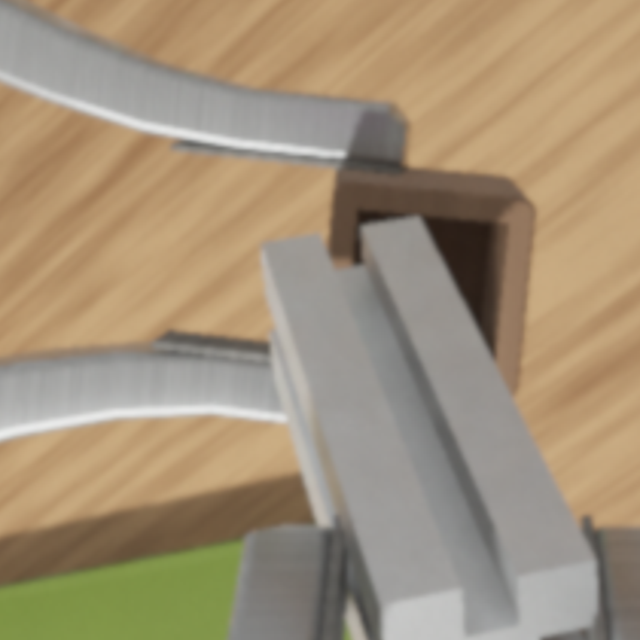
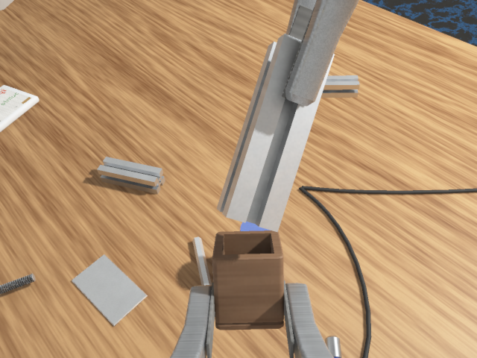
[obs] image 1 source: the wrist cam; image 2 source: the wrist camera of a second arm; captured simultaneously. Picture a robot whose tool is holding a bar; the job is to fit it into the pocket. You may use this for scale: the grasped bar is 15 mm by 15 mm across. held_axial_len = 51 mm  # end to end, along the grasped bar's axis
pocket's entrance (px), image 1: [426, 291]
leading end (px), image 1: [346, 298]
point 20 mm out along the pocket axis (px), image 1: [435, 328]
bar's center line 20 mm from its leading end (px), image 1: [393, 418]
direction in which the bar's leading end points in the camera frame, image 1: [-0.24, -0.38, 0.90]
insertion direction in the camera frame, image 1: [-0.04, -0.03, 1.00]
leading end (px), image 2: [245, 219]
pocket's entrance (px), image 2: [247, 243]
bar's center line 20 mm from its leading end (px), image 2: [267, 152]
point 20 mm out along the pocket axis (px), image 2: [246, 180]
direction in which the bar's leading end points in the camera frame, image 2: [-0.30, 0.95, 0.01]
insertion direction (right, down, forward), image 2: [0.02, 0.97, 0.26]
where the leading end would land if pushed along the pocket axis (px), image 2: [246, 254]
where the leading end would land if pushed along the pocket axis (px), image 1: [346, 280]
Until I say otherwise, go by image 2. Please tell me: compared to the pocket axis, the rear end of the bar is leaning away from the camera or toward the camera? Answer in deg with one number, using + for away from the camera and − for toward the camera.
15
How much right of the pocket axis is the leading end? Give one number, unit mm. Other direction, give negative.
-0.4
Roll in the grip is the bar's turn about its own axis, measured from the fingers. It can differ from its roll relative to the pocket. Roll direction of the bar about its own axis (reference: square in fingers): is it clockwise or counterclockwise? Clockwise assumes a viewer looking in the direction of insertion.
counterclockwise
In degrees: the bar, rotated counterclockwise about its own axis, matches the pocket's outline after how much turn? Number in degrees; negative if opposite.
-12
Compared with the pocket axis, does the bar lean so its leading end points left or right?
left
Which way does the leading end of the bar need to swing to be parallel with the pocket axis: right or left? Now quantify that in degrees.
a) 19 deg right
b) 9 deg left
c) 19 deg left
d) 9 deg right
a
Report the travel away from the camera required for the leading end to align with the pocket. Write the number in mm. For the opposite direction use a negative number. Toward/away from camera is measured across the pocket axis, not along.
8.1
